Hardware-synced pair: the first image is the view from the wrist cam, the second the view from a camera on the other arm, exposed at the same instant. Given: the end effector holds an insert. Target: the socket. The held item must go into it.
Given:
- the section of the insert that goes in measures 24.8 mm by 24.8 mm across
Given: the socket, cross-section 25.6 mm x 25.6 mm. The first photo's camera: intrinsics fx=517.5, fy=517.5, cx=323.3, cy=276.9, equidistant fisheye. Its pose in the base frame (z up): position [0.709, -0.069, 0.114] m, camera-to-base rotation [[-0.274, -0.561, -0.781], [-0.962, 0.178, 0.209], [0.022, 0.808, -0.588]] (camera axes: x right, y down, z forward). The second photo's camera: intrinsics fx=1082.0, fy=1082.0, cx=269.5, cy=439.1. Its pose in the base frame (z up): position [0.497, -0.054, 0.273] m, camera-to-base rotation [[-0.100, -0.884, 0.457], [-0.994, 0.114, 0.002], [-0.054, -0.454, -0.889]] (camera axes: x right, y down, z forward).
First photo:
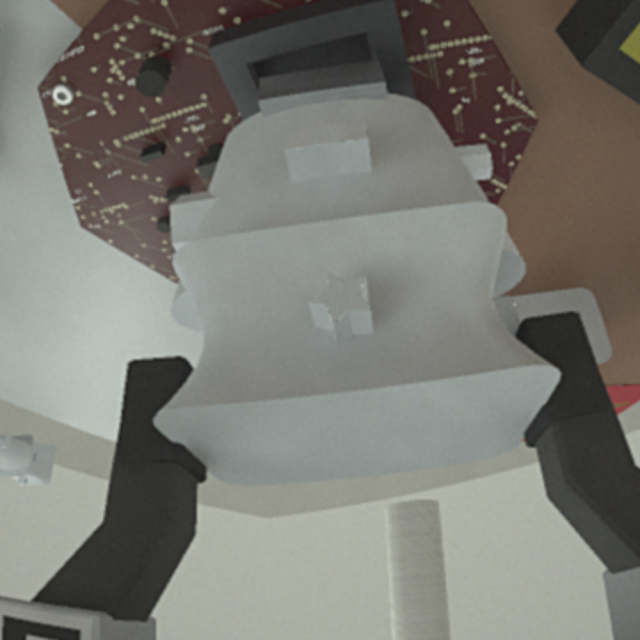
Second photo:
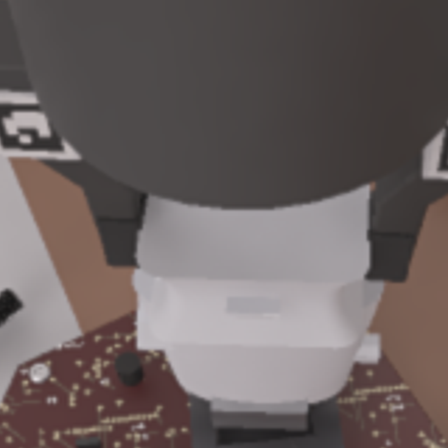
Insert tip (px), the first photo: (326, 113)
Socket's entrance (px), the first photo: (324, 96)
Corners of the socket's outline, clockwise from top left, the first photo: (251, 66), (366, 36), (390, 127), (288, 150)
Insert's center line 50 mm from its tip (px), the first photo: (347, 299)
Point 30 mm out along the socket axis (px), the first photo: (327, 187)
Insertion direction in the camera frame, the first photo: [-0.02, -0.81, 0.59]
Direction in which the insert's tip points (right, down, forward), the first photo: [-0.06, -0.79, 0.60]
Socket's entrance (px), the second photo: (262, 396)
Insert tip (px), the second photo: (261, 389)
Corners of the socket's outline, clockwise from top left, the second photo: (212, 361), (303, 351), (314, 431), (219, 442)
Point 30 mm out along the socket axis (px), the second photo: (254, 337)
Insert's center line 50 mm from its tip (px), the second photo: (258, 279)
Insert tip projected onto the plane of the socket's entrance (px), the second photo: (263, 399)
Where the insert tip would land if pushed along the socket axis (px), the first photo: (326, 100)

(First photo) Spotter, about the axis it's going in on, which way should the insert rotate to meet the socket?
Counterclockwise

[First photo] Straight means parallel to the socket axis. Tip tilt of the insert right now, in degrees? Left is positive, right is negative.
+2.3°

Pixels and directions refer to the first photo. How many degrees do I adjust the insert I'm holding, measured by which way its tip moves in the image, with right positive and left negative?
2.3°

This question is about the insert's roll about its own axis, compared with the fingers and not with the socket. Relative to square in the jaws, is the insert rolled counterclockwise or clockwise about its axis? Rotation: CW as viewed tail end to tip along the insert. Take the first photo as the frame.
Counterclockwise

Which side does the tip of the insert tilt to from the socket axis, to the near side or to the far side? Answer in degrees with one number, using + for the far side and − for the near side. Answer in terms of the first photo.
1.1

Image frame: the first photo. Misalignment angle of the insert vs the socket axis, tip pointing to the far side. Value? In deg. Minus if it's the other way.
1.1
